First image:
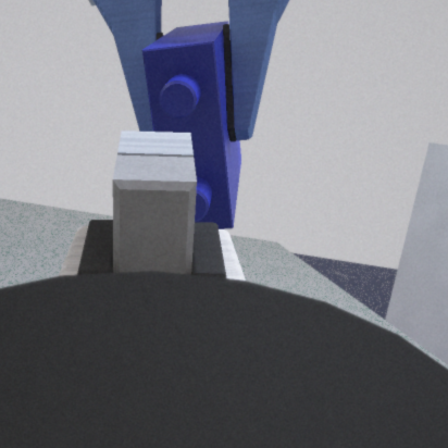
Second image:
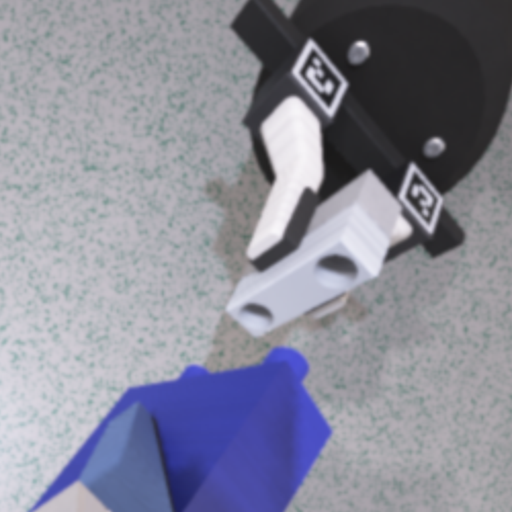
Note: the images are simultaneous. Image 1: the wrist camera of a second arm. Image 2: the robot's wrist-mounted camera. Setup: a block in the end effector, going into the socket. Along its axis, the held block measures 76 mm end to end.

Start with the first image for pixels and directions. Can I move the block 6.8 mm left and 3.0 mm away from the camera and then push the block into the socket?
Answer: Not yet. Swing the block's back end 8 degrees left and 5 degrees toward the camera, pivoting on its tip. Twist it 10 degrees counterclockwise, as seen from its back end. Then make that move, and slide it straight in.
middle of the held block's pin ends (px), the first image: (184, 154)
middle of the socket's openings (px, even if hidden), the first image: (153, 225)
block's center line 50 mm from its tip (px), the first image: (203, 110)
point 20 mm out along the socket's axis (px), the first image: (154, 184)
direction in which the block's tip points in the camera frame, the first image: [-0.13, 0.36, -0.92]
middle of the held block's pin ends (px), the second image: (241, 369)
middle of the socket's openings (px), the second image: (292, 296)
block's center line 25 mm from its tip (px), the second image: (179, 455)
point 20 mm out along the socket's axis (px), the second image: (265, 357)
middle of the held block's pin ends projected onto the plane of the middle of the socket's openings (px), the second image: (284, 271)
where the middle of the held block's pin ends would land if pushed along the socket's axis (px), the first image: (189, 210)

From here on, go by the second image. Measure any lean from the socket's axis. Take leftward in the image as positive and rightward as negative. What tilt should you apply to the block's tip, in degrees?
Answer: 10°

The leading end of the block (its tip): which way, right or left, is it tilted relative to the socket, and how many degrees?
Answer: Right, 10°

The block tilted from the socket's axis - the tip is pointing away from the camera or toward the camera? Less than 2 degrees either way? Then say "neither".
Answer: neither
